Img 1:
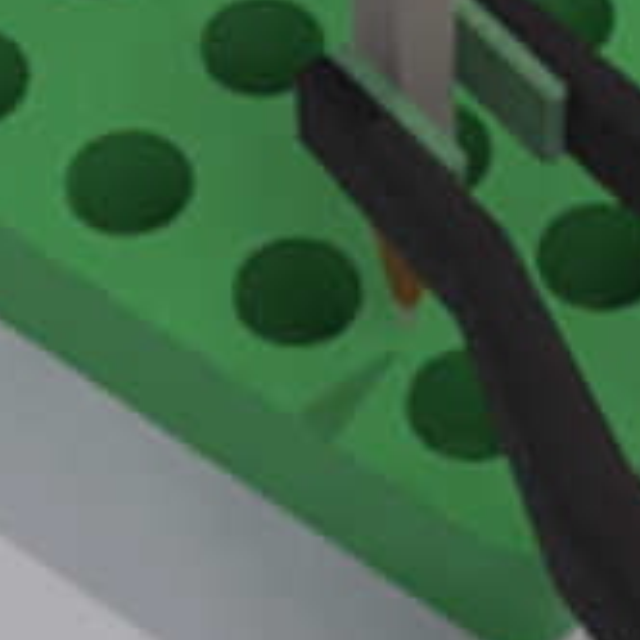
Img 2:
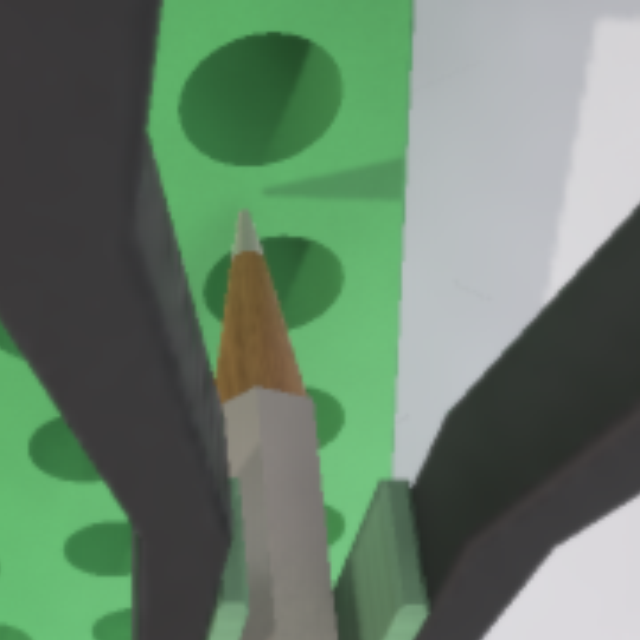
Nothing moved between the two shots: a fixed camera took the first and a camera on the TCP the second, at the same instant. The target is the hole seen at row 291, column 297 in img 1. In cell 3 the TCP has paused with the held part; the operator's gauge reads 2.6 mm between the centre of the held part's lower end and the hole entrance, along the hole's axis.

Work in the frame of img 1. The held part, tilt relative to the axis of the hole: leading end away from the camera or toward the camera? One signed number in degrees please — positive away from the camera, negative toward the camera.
0

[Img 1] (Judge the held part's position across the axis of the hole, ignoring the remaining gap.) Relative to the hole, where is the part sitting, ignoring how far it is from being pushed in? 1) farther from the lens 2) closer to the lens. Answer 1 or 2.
2

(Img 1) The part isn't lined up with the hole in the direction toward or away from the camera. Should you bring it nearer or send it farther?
Farther

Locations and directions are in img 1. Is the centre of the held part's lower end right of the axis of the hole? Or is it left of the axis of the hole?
Right

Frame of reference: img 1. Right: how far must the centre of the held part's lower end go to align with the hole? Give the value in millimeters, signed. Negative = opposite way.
-12

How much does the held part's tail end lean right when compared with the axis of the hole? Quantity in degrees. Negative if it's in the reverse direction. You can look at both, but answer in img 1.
0

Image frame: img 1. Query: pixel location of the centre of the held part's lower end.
(407, 328)

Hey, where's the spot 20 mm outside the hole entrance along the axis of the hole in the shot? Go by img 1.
(290, 190)

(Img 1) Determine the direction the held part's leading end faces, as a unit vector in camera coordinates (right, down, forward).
[-0.04, 0.49, 0.87]

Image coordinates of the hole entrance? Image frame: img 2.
(273, 287)

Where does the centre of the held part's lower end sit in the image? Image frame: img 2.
(244, 213)

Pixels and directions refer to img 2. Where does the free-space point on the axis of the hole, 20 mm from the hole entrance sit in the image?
(288, 435)

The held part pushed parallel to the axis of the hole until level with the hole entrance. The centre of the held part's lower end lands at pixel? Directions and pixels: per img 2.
(242, 194)

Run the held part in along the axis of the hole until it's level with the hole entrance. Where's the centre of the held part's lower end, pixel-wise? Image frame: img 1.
(407, 340)

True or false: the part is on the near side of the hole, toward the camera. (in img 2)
True

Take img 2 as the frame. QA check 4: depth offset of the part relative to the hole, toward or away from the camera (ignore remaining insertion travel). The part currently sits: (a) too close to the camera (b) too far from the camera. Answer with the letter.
a
